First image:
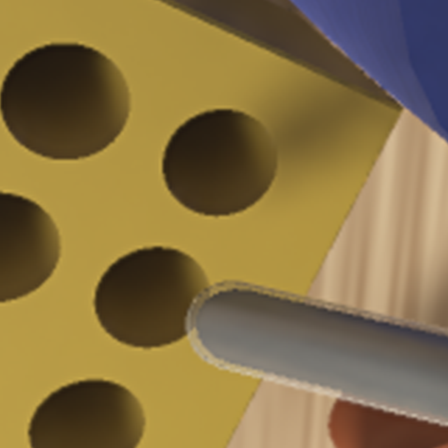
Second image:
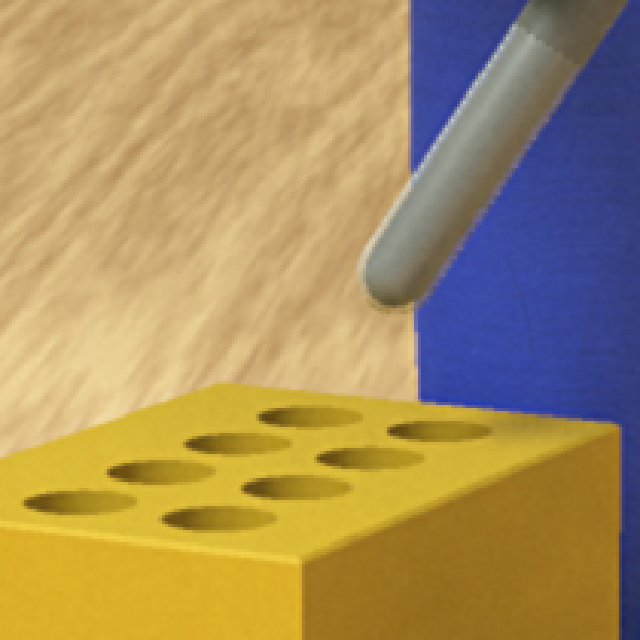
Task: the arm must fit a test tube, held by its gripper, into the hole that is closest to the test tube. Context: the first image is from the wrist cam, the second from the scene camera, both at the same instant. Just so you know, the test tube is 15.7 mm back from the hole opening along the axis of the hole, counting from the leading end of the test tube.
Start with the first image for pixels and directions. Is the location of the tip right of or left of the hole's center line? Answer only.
Right

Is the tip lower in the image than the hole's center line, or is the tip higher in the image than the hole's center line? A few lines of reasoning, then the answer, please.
Tip at (198, 316), hole at (153, 298)
Gap along the axis ≈ 15.7 mm
Pushed straight in, it lands at (154, 253)
Its miss has a component of 43.0 px up in the image
Scale that way ≈ 8.47 px/mm
Offset = 43.0 / 8.47 = 5.1 mm
=> Higher

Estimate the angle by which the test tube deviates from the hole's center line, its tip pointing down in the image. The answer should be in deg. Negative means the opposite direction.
0

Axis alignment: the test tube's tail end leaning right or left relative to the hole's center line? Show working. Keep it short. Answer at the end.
Tip at (198, 316)
20 mm back along its center line: (368, 358)
If it were straight, that would be at (263, 411)
The difference has a component of 123.0 px right
At about 10.95 px/mm, that's 123.0 / 10.95 = 11.2 mm
Its tail end leans asin(11.2 / 20) = 34° that way, so its tip points left
=> Right
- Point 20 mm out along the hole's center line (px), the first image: (209, 383)
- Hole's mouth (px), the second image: (370, 458)
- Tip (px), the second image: (374, 307)
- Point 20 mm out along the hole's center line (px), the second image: (370, 277)
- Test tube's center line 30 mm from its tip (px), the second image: (527, 78)
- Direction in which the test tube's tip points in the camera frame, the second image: [-0.55, 0.83, 0.08]
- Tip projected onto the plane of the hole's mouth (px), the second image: (374, 448)
